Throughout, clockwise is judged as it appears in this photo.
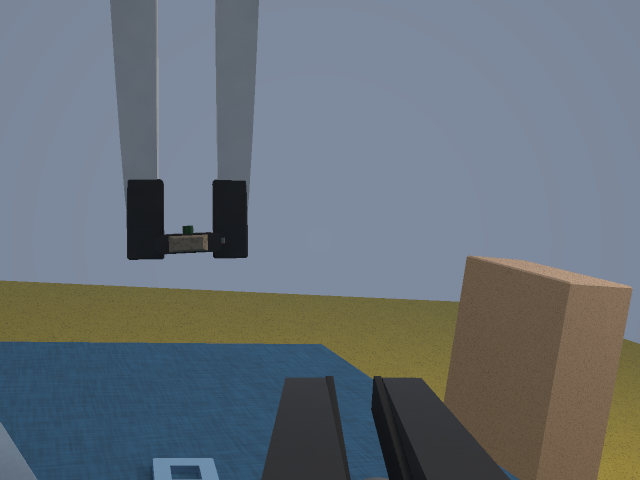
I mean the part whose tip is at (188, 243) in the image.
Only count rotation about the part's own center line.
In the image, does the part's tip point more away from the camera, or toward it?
toward
